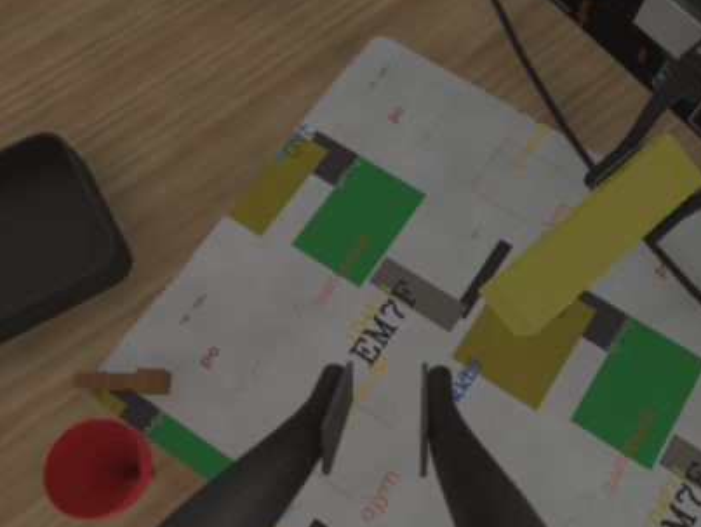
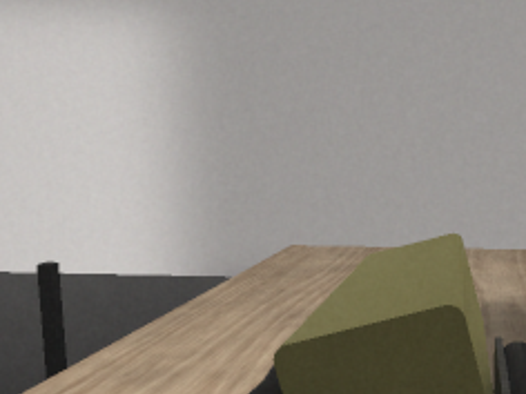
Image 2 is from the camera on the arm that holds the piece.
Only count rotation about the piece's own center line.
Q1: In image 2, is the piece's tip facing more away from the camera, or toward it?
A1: Away
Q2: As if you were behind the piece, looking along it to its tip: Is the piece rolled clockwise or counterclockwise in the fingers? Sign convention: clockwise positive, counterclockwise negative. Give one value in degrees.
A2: -15.1
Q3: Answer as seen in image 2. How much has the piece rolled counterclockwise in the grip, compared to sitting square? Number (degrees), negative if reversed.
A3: 15.1
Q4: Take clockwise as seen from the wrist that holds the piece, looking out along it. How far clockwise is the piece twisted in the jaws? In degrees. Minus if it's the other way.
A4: -15.1
